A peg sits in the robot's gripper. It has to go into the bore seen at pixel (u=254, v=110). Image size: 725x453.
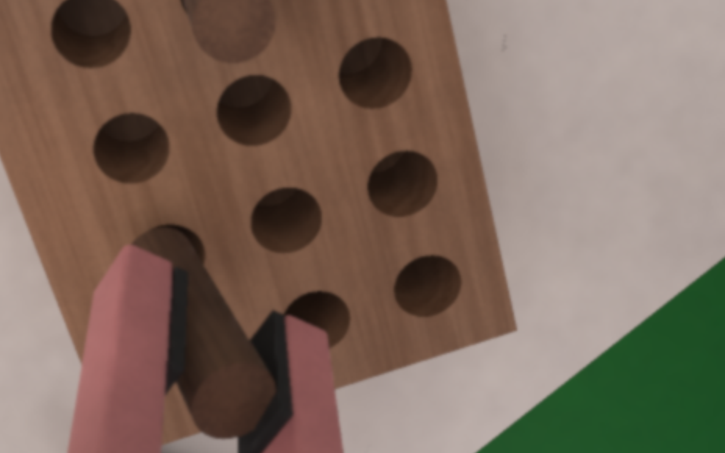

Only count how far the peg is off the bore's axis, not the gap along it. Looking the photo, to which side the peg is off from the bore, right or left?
Left

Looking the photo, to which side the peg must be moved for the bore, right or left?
Right

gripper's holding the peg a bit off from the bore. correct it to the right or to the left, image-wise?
to the right

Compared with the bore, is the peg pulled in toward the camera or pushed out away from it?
Pushed out

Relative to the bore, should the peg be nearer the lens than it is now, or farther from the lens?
Nearer

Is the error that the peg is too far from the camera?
Yes

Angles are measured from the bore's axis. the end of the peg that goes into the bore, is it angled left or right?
left

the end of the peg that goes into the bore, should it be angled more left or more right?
right

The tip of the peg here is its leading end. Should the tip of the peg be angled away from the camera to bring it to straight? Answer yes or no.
yes

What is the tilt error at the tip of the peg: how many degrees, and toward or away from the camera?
4.0° toward the camera

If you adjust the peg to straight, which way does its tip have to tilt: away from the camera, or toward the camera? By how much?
Away from the camera, 4.0 degrees
